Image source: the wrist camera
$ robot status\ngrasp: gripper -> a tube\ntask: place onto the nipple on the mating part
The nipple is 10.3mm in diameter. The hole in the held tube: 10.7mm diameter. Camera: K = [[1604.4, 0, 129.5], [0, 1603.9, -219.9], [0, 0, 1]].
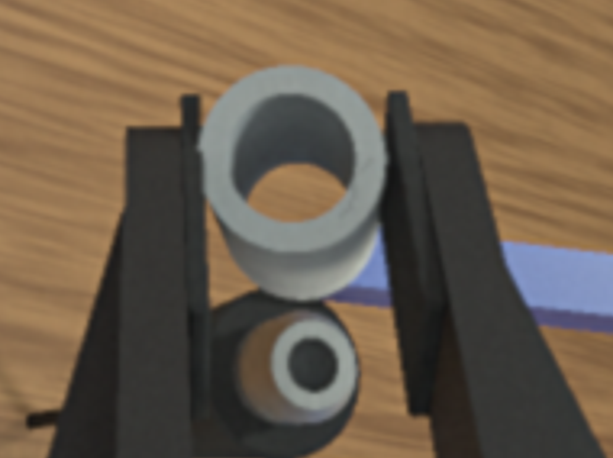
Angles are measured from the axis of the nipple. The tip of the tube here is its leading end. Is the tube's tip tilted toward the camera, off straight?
No.

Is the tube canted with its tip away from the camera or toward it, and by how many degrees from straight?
Tip away from the camera, 13°

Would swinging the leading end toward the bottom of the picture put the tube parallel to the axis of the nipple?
No
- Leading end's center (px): [299, 218]
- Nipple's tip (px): [313, 364]
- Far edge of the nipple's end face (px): [350, 349]
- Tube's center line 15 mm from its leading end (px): [295, 188]
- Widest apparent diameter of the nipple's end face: 89 px
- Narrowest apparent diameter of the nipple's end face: 80 px
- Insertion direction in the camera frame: [-0.14, 0.38, 0.91]
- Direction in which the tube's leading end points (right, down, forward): [0.12, 0.43, 0.90]

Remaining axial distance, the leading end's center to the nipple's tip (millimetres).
Unclear when looking along the axis: roughly 0 to 17 mm. A side view would settle it.
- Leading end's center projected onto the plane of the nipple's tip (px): [294, 221]
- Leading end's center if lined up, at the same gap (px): [318, 363]
